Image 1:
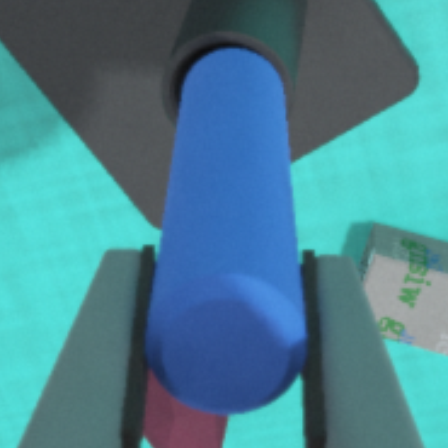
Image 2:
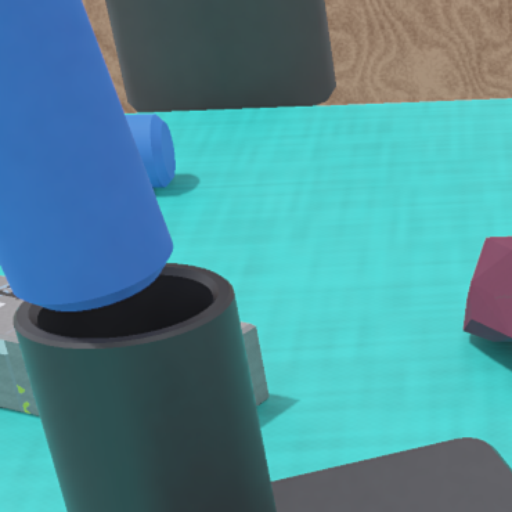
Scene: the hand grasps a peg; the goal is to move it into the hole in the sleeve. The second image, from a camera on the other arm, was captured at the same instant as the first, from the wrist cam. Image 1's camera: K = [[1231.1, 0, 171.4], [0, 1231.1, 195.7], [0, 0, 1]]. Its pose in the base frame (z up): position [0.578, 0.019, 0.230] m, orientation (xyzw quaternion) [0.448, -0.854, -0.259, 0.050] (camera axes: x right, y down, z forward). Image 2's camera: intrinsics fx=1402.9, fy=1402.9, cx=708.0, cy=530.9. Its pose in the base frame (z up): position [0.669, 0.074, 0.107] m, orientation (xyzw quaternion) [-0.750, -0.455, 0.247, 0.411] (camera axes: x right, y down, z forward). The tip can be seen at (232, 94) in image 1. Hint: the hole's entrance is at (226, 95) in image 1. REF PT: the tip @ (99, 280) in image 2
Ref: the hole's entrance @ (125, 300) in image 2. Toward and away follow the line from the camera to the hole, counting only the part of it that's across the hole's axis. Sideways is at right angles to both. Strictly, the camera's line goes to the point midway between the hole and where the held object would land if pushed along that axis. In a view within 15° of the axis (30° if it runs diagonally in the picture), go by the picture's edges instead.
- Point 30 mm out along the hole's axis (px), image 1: (203, 183)
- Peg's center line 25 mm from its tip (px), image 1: (231, 149)
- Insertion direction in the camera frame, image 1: [0.15, -0.49, 0.86]
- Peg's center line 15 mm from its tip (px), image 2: (41, 140)
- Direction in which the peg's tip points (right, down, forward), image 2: [0.11, 0.78, 0.62]
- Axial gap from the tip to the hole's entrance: 3 mm
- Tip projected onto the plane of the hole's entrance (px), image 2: (106, 305)
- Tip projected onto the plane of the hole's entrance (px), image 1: (234, 87)

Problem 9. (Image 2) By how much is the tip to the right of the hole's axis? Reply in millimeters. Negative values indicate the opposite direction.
-2

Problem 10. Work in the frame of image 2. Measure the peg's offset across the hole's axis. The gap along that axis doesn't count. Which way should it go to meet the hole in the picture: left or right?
Right

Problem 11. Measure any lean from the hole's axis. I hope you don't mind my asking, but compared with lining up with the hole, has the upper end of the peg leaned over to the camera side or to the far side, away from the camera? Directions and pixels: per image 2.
Camera side

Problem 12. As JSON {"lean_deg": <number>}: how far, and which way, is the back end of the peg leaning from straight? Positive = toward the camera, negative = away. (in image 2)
{"lean_deg": 3}

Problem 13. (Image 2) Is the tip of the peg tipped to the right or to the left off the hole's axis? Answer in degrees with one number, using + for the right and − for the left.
8
